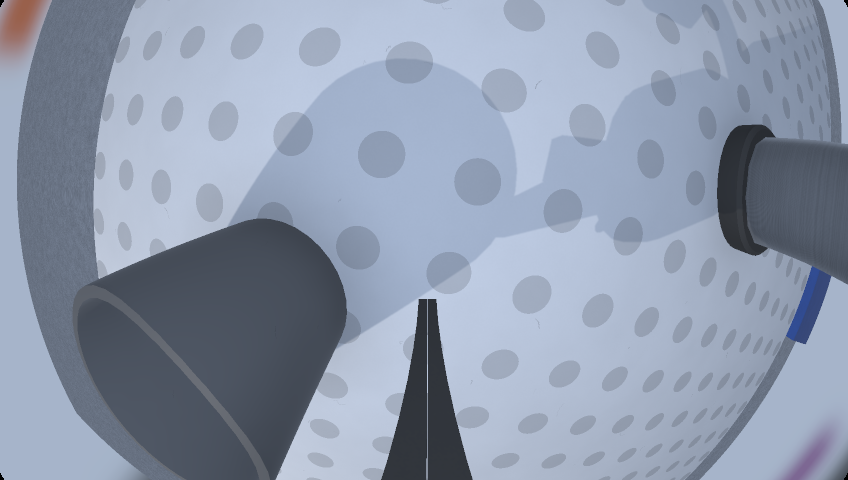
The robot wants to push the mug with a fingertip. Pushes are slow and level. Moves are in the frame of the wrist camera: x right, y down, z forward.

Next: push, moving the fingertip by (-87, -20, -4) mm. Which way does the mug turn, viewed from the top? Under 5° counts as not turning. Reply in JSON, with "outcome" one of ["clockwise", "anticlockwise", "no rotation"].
{"outcome": "anticlockwise"}

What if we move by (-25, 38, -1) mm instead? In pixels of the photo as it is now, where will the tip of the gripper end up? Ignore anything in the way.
(360, 404)

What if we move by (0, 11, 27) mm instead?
(426, 319)

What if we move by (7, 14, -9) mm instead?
(450, 360)

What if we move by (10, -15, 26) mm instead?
(451, 261)
